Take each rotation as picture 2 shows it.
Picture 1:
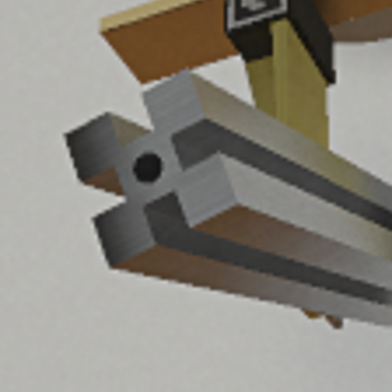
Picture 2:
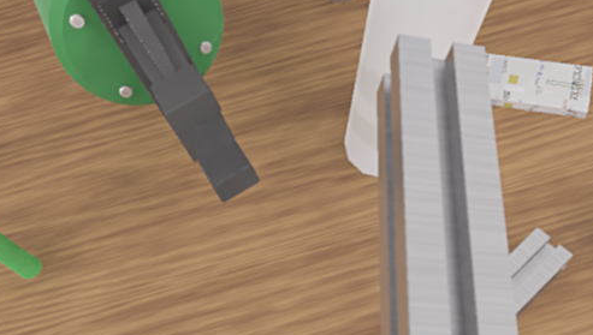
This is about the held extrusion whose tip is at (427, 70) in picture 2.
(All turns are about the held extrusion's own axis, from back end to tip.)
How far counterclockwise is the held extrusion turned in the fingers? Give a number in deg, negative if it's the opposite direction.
-11

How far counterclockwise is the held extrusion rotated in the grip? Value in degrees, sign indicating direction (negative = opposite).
-11
